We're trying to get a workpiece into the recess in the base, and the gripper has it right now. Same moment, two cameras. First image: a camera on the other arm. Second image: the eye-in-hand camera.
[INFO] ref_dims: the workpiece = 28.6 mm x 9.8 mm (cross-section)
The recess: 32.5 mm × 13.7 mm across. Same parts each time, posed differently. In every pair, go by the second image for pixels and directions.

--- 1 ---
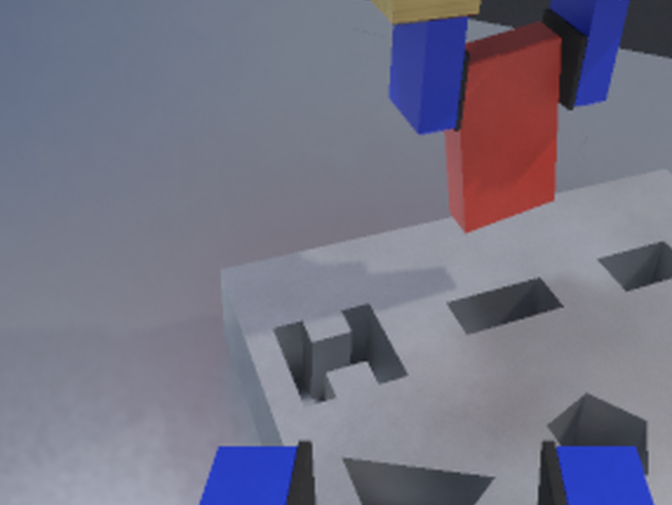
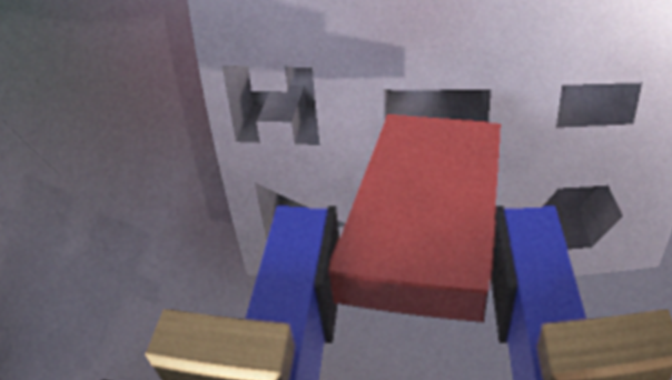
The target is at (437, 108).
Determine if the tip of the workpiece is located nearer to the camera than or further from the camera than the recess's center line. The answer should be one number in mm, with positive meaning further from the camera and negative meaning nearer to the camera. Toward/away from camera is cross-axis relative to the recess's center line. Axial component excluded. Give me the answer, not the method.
-10.1
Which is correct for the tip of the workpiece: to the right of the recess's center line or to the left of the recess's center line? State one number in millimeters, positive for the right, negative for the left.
1.2
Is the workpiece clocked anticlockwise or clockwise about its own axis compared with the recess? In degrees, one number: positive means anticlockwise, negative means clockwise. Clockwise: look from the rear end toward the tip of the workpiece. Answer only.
0
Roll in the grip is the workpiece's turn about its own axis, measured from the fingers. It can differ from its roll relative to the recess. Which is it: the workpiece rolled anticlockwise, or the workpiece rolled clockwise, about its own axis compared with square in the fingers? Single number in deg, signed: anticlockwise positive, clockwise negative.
0

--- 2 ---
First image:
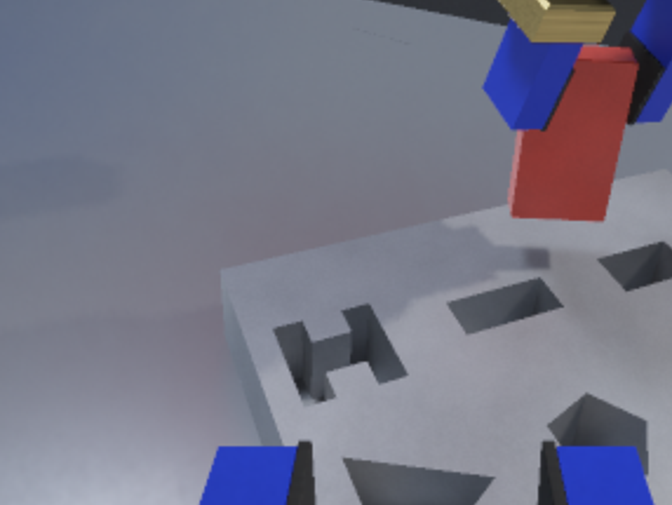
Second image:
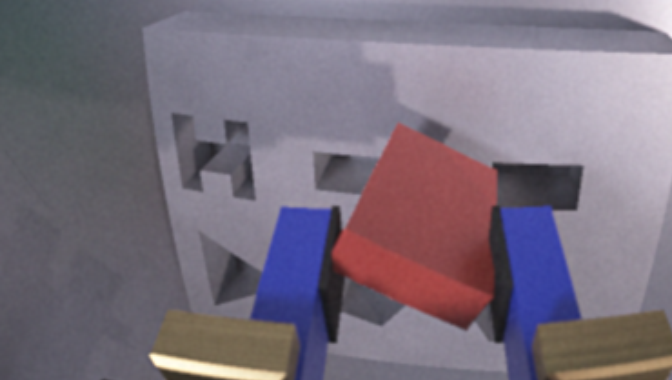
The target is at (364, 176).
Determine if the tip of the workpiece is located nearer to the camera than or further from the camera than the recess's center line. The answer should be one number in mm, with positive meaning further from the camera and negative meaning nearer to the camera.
-22.3
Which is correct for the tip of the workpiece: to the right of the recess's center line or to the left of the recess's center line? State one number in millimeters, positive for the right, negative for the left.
18.2
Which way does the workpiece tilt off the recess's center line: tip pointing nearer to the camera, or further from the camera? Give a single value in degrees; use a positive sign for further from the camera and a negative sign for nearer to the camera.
2
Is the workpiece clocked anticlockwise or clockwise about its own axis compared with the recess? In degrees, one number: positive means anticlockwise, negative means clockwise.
-25
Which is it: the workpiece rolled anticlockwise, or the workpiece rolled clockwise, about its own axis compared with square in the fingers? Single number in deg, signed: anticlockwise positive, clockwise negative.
-26

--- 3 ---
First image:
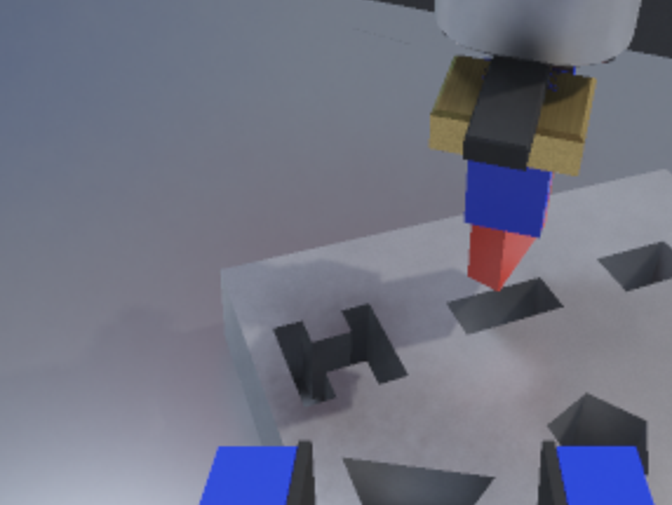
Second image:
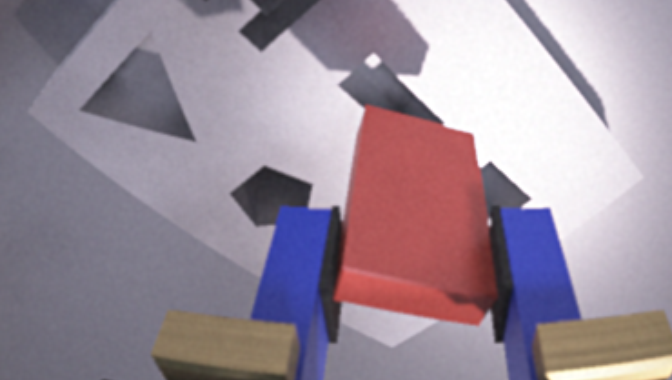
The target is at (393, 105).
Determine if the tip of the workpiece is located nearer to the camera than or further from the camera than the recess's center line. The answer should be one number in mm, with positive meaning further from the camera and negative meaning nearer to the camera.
-1.6
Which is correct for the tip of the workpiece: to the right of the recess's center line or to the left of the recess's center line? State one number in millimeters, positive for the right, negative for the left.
3.4
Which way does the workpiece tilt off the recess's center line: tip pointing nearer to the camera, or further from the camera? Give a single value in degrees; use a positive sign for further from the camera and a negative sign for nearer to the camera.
4
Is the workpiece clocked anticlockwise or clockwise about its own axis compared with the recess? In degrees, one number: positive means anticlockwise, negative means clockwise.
33
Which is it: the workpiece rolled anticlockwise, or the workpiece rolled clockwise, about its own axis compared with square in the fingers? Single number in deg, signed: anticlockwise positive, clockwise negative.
-17

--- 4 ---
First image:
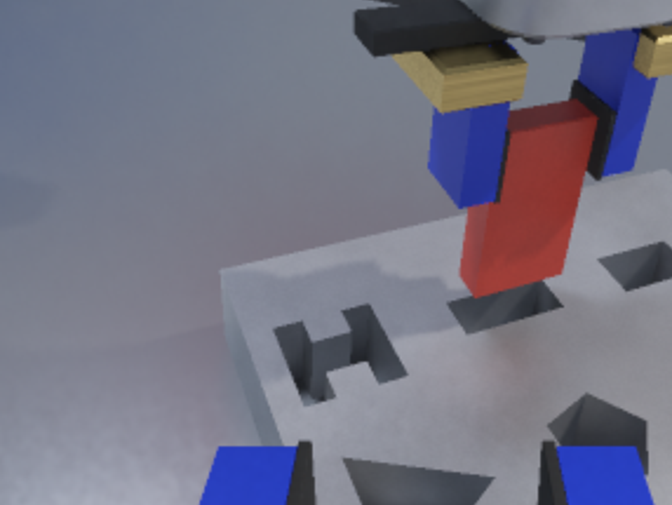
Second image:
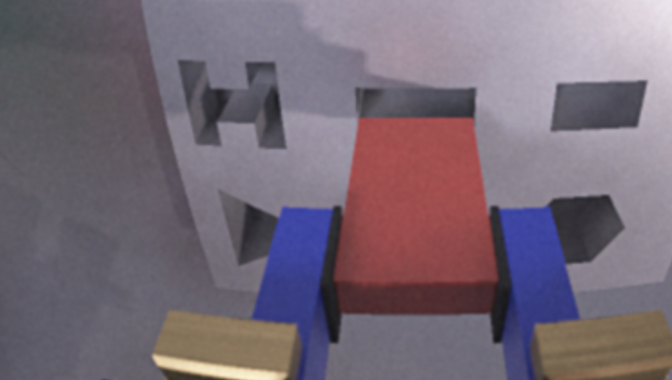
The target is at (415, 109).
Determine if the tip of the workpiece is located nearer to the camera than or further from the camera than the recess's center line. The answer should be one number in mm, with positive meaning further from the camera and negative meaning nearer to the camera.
0.0
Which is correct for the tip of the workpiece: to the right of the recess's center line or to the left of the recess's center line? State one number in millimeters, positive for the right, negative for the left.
0.0
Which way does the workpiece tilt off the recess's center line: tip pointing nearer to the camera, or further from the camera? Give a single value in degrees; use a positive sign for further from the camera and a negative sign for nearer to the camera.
0
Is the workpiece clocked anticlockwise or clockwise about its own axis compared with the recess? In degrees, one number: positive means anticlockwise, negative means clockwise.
0
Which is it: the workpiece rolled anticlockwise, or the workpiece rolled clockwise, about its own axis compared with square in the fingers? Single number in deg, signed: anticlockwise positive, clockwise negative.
0

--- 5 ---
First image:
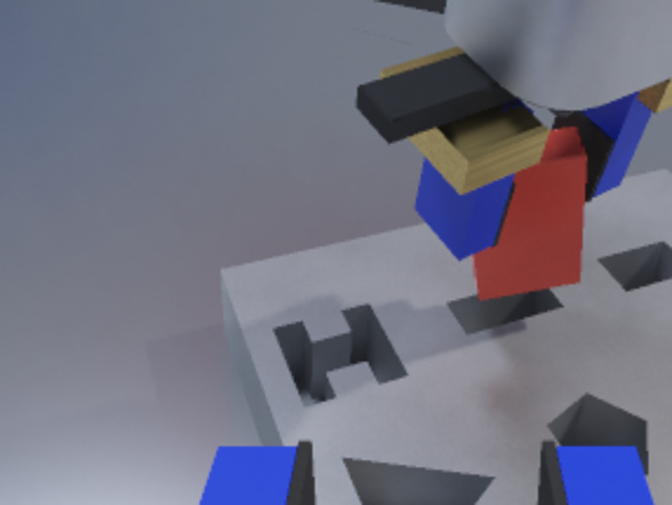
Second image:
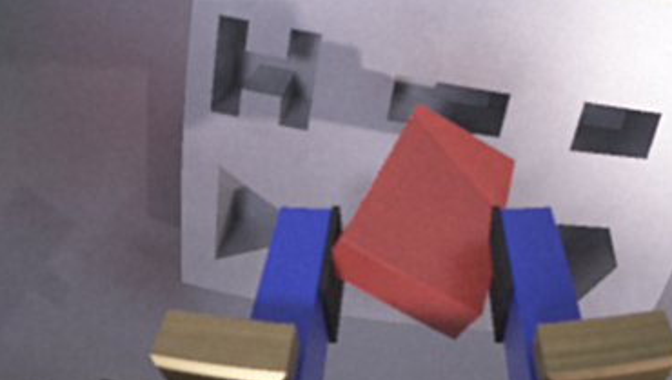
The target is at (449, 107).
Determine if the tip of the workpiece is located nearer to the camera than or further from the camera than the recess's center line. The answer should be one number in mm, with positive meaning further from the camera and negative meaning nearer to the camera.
4.9
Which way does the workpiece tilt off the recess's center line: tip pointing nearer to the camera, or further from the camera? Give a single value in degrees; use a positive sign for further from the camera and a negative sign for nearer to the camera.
-1
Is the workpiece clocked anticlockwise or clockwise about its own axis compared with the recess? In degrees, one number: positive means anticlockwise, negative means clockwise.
-17
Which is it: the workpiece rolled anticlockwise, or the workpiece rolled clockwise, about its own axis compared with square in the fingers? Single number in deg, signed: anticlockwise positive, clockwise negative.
-28
